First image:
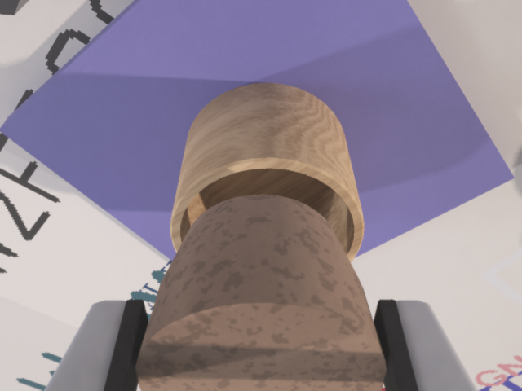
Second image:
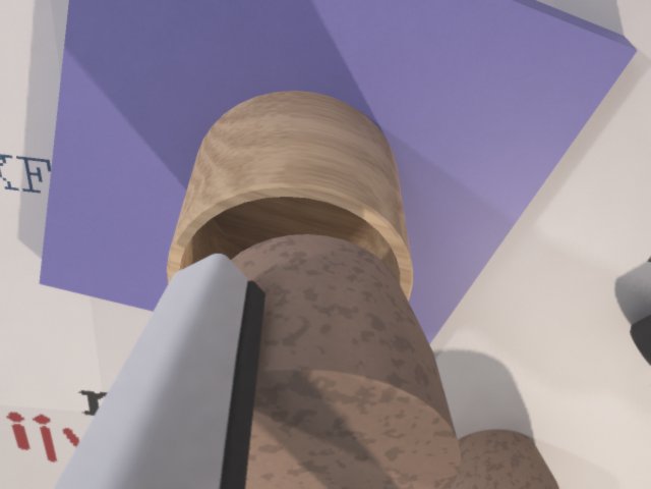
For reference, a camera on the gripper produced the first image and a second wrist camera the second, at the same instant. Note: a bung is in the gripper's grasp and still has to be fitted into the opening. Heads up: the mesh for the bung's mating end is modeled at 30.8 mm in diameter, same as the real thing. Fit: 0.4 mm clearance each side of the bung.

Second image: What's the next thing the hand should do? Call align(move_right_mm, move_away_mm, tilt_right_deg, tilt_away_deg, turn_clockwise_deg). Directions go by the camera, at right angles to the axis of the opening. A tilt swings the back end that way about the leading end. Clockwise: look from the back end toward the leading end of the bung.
align(-2.5, 3.1, 0, 0, 0)
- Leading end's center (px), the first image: (260, 252)
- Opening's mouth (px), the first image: (267, 237)
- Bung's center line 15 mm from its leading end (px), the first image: (260, 328)
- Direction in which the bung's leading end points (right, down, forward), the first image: [0.00, -0.64, 0.77]
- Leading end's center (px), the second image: (307, 309)
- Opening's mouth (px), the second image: (290, 286)
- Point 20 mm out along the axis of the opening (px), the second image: (283, 401)
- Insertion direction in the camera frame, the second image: [0.00, -0.64, 0.77]
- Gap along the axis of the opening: 7.5 mm
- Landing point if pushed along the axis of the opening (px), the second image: (308, 270)
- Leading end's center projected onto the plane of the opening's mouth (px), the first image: (260, 222)
